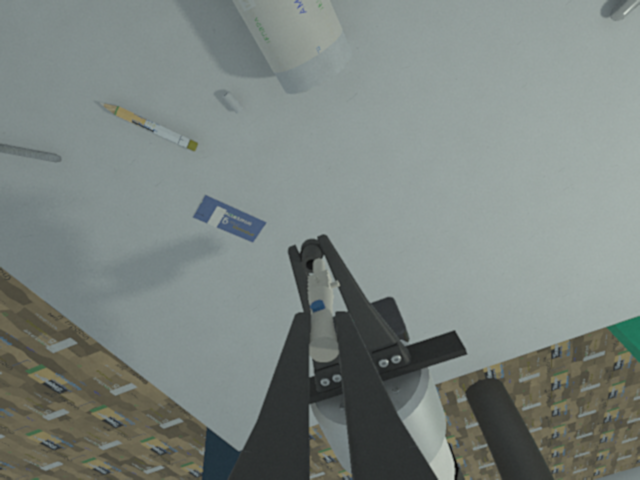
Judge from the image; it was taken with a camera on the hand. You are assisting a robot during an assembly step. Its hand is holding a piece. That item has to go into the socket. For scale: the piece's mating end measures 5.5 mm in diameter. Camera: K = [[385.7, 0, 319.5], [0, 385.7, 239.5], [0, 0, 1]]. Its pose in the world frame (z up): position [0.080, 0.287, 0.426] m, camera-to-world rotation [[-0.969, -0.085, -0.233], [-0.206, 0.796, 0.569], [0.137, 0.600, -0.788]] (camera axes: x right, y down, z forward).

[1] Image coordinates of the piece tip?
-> (319, 263)

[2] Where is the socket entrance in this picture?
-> (311, 264)

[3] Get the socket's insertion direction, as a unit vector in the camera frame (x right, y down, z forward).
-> [0.00, -0.32, 0.95]

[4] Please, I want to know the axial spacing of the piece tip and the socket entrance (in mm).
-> 9.4 mm

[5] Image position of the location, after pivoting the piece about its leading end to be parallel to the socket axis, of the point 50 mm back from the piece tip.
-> (319, 313)

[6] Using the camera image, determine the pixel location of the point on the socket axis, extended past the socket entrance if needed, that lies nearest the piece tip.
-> (311, 271)

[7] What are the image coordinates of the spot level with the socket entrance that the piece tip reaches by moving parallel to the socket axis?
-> (319, 256)

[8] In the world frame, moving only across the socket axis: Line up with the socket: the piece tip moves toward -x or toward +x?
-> +x

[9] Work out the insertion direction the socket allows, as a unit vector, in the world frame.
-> [-0.19, 0.29, -0.94]

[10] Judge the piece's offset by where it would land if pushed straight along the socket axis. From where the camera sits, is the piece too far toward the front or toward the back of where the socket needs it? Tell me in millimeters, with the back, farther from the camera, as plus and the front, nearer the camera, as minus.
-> -4.7 mm

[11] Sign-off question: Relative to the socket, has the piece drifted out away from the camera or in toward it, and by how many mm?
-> In toward the camera, 4.7 mm

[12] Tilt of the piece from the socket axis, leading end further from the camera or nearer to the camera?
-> Nearer

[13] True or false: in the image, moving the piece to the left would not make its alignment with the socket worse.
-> True

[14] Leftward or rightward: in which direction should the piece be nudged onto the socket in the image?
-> Leftward

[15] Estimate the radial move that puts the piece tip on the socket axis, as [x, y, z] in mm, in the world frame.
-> [3.1, 5.1, 0.9]

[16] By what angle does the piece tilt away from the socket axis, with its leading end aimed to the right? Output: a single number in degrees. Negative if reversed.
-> -1
